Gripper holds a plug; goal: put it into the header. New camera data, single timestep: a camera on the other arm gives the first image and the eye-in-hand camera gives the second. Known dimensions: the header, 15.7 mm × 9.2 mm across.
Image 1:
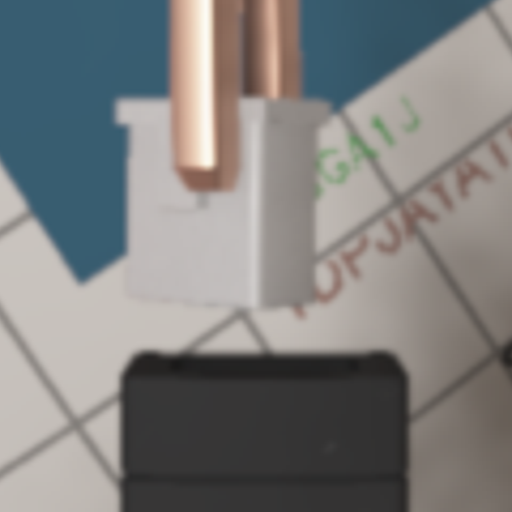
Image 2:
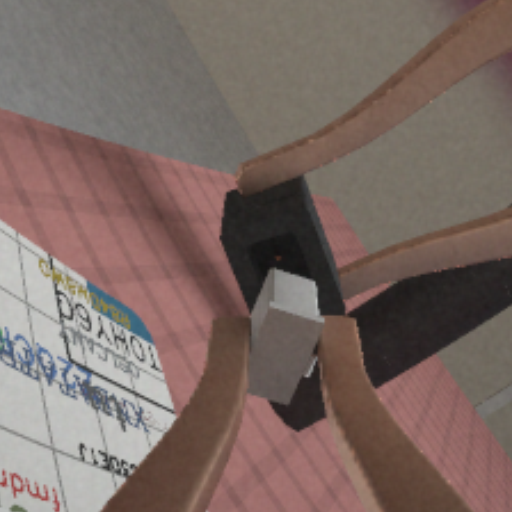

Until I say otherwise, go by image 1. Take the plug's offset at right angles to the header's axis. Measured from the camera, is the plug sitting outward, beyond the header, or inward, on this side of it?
Outward
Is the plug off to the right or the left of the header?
It's off to the left.
